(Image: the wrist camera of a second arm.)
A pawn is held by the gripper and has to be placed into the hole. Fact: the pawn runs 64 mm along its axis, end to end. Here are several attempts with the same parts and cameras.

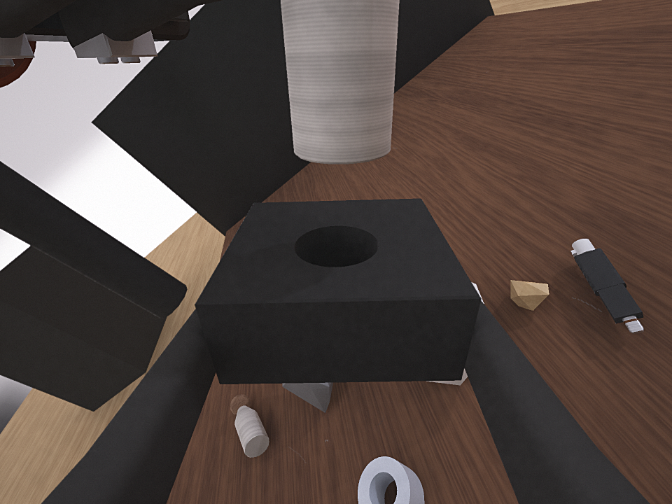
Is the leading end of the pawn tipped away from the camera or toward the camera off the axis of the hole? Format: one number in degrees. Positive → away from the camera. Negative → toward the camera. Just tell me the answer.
0.5
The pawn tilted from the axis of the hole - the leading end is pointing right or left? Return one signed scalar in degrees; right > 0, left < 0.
-0.2
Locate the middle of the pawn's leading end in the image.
(342, 151)
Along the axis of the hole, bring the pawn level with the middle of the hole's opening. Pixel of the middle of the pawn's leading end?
(344, 246)

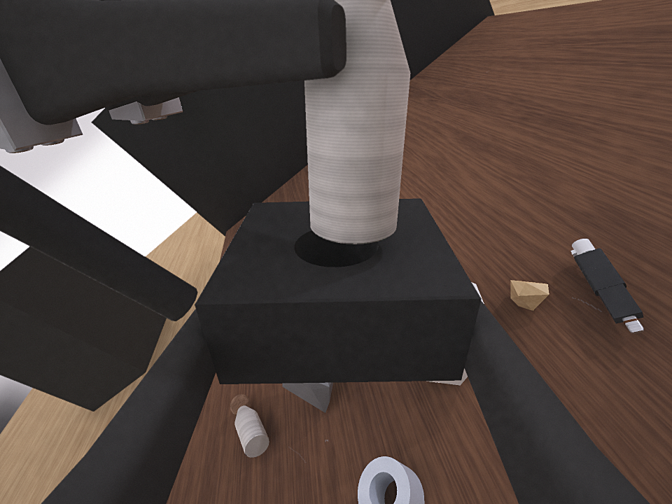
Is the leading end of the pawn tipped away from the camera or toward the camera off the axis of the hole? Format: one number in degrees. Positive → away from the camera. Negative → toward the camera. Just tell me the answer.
-2.9
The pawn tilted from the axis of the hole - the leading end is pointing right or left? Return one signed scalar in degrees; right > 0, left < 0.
-1.5
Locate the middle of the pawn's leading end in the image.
(353, 226)
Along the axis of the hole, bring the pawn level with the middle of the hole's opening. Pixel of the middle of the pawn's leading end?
(353, 247)

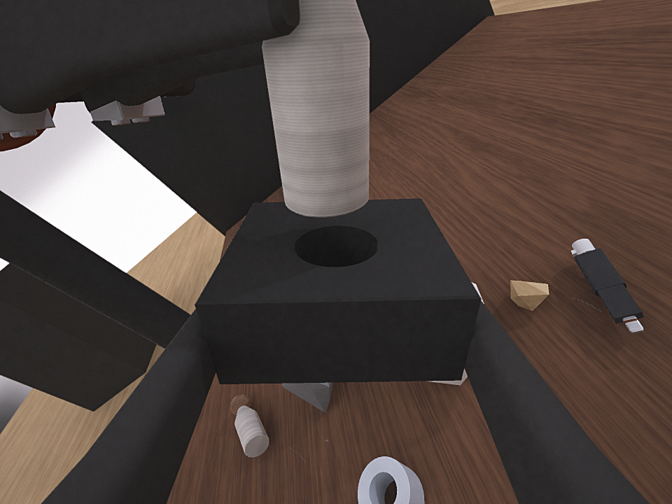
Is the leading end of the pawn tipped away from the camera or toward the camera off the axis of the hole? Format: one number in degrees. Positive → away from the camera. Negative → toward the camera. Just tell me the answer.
2.6
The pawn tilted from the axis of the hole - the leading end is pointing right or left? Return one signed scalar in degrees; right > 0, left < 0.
1.3
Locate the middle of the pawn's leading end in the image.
(327, 199)
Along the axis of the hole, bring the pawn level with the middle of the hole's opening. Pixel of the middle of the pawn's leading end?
(328, 239)

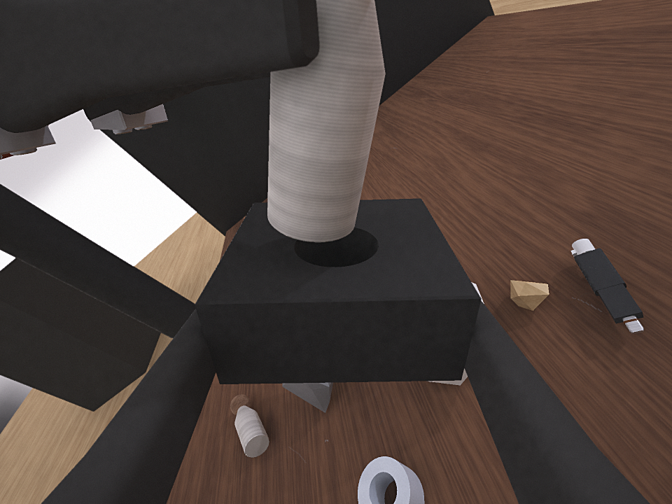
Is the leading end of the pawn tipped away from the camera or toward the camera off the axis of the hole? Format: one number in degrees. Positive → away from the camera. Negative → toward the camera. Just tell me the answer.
5.5
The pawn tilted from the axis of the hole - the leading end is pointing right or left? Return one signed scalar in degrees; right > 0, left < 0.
-9.4
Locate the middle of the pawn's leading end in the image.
(311, 219)
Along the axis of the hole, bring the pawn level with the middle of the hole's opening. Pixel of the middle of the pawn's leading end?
(313, 249)

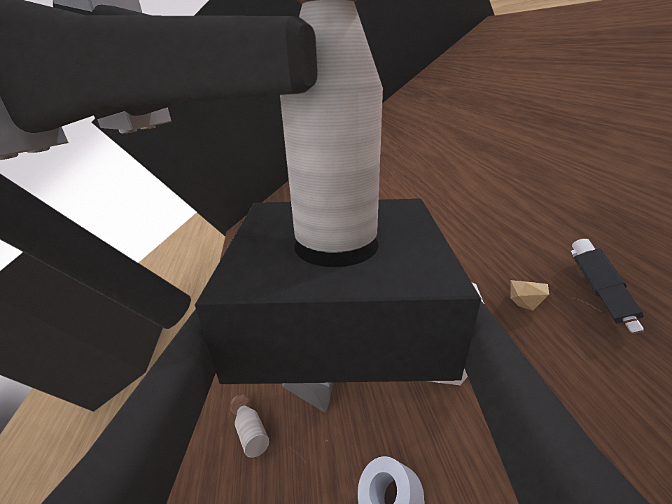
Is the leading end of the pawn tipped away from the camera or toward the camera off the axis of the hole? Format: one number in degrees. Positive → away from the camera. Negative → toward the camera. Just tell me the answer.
0.0
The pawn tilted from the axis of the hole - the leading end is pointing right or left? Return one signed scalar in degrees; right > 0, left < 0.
0.0
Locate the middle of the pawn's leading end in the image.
(335, 232)
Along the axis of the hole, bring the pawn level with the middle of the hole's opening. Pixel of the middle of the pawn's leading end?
(336, 244)

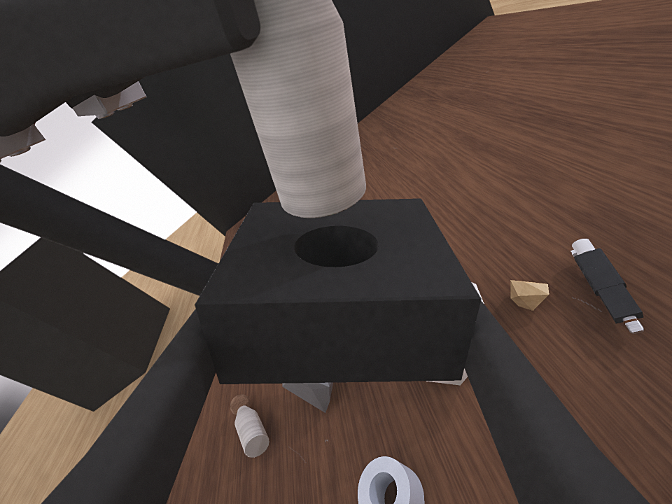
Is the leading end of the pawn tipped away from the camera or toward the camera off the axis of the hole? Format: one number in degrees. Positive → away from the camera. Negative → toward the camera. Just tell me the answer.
8.6
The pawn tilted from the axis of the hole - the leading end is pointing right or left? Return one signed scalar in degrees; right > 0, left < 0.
9.2
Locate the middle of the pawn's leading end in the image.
(323, 194)
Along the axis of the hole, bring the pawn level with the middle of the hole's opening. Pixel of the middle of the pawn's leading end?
(326, 242)

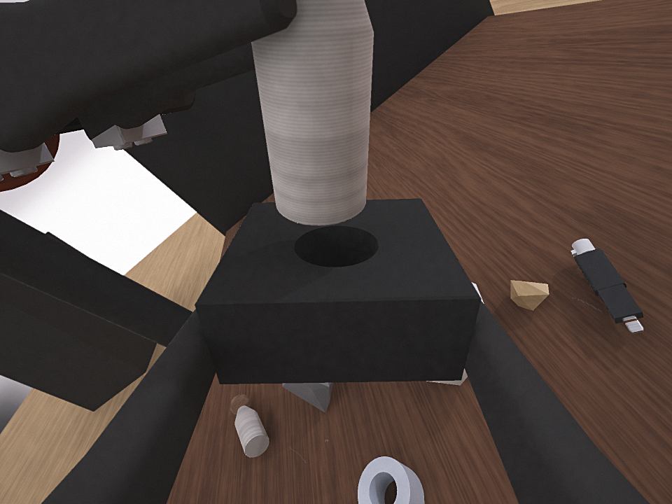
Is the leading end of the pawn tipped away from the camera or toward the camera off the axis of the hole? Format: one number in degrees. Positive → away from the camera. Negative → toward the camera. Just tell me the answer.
8.4
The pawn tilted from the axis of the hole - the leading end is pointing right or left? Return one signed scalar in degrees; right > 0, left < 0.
-0.4
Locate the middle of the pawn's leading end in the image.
(321, 201)
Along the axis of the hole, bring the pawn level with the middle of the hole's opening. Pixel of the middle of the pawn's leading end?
(323, 249)

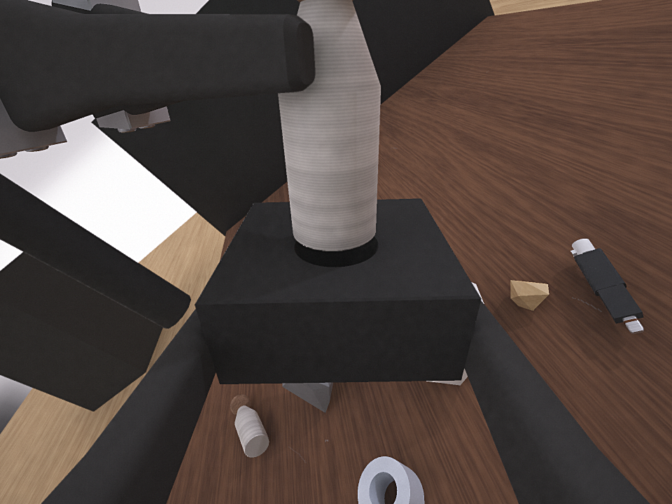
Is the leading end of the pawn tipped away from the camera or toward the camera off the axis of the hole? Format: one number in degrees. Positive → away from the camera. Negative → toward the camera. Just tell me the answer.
0.0
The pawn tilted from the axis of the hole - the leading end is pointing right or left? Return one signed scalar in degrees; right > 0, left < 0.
0.0
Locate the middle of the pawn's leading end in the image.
(334, 231)
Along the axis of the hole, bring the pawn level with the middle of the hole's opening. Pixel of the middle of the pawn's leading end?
(334, 243)
